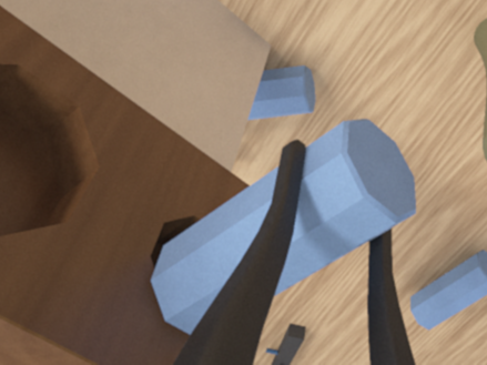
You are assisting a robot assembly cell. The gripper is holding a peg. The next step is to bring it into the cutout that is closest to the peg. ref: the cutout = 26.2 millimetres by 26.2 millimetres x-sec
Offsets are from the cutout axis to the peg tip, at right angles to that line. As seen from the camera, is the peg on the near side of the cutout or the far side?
near
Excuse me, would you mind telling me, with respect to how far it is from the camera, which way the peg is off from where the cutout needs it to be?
Too near the camera
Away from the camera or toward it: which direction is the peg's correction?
Away from the camera.
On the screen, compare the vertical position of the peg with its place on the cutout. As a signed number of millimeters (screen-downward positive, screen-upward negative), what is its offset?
+4.7 mm
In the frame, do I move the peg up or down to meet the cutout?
up
